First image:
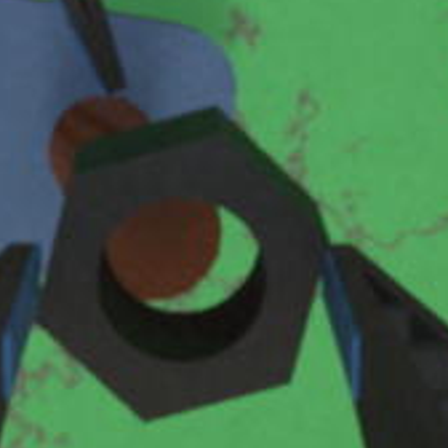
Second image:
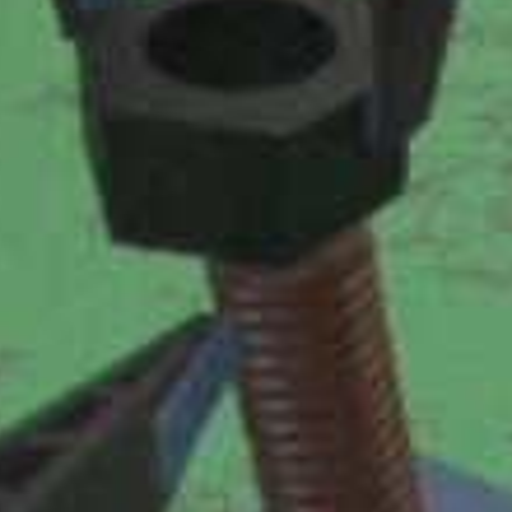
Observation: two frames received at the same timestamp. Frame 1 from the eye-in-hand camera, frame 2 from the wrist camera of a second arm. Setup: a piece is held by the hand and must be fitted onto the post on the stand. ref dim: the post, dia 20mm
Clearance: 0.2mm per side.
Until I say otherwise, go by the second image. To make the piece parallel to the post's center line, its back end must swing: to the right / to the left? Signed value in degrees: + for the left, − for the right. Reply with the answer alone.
9

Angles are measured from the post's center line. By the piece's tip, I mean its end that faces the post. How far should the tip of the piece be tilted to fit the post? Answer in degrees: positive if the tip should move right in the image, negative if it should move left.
+9°

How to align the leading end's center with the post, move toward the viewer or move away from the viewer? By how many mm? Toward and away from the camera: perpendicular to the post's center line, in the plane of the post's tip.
away, 0.8 mm

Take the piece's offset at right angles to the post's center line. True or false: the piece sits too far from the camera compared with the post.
False

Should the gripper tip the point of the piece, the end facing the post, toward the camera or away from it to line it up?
Toward the camera

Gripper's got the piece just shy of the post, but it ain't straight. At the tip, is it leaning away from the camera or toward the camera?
Away

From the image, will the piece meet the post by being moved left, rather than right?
No

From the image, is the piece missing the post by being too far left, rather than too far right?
Yes

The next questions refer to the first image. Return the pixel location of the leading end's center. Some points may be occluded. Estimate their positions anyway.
(181, 237)

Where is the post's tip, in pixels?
(155, 236)

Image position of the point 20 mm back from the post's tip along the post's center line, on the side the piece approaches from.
(183, 282)

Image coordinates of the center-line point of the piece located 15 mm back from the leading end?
(181, 275)

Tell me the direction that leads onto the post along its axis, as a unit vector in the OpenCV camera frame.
[-0.19, -0.13, 0.97]

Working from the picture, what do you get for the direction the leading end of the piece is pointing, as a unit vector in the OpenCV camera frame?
[0.00, -0.15, 0.99]

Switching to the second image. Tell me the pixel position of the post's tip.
(285, 232)

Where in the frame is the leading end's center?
(244, 171)

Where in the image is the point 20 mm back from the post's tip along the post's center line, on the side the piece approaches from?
(252, 79)

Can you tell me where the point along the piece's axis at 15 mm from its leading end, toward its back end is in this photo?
(241, 56)

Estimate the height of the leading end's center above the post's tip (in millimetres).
9.4 mm

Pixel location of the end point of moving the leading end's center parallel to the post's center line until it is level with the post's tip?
(259, 242)

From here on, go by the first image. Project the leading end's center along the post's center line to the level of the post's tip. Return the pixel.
(168, 218)

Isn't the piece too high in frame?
Yes
